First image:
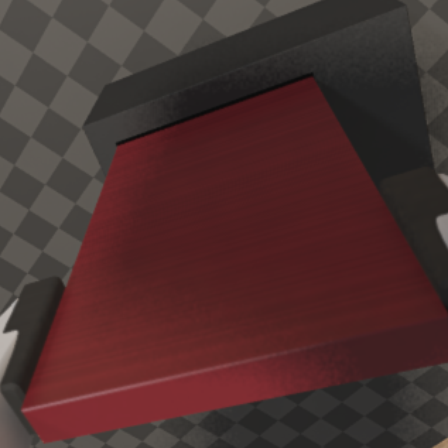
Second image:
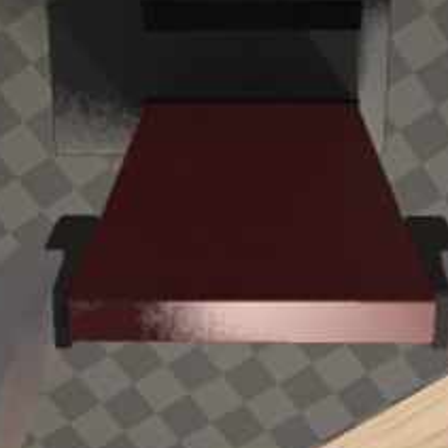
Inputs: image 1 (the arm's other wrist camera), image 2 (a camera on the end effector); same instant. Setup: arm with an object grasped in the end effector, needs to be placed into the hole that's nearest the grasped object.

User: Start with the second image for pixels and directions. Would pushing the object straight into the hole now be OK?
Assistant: Yes. It's lined up and straight, so push it straight in.
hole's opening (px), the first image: (213, 123)
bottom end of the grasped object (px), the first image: (214, 124)
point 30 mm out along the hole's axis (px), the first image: (214, 177)
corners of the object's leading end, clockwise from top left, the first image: (117, 145), (312, 76), (318, 101), (127, 167)
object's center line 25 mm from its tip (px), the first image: (215, 169)
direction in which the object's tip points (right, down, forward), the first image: [0.12, -0.52, 0.85]
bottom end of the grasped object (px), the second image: (251, 115)
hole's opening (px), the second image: (251, 113)
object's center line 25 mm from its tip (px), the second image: (251, 157)
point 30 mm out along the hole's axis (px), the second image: (252, 163)
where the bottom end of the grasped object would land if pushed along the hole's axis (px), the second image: (251, 113)
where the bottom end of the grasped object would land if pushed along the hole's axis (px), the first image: (214, 122)
